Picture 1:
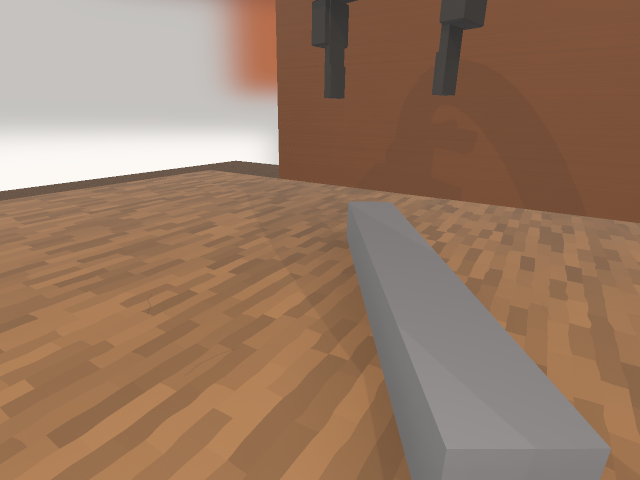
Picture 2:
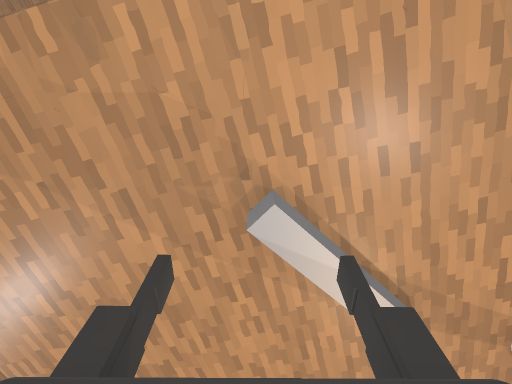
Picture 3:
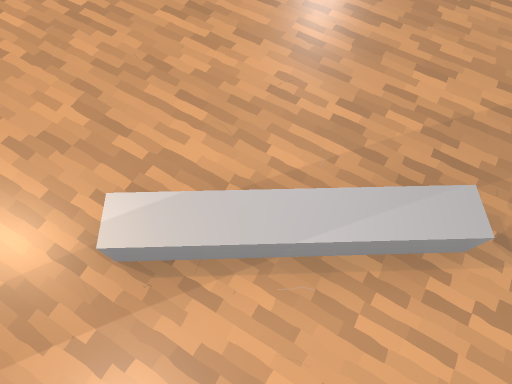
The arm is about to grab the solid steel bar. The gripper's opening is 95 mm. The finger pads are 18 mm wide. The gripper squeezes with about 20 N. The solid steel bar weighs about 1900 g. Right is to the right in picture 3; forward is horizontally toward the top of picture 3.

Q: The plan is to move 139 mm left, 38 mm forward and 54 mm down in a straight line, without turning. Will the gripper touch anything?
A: No
